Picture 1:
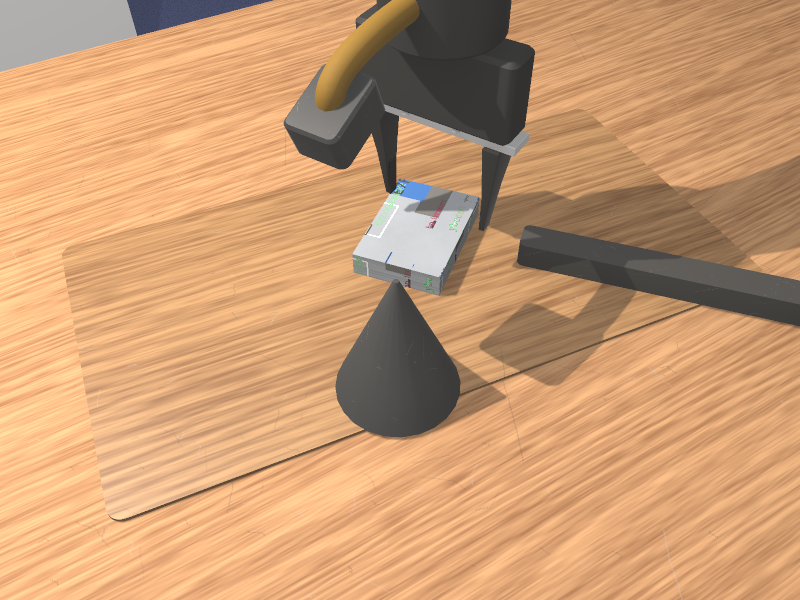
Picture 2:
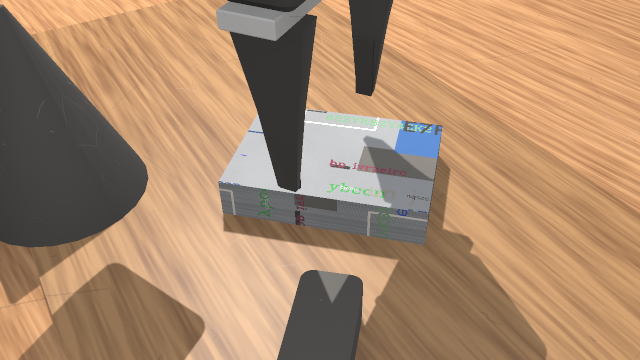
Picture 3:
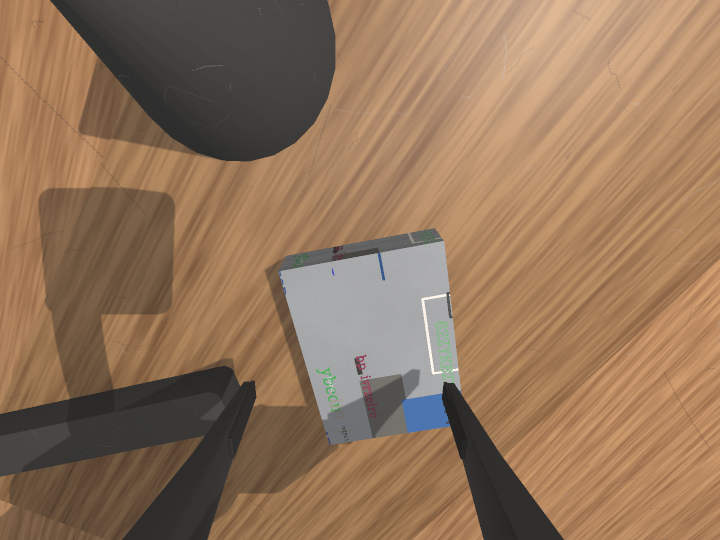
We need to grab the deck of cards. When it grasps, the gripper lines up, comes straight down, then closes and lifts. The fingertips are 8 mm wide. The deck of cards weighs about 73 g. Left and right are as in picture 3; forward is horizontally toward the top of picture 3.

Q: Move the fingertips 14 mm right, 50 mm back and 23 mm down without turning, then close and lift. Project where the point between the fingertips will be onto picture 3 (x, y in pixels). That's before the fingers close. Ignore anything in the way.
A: (380, 442)

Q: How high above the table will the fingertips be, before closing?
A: 12 mm

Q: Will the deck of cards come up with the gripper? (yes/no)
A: no

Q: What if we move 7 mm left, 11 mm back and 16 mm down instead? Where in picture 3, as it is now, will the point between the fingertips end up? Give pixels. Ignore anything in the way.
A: (333, 385)

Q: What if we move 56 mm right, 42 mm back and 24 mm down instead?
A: (471, 428)

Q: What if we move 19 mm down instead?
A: (350, 358)

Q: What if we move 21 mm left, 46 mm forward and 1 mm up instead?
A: (280, 274)

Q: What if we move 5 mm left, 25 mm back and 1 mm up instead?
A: (336, 444)
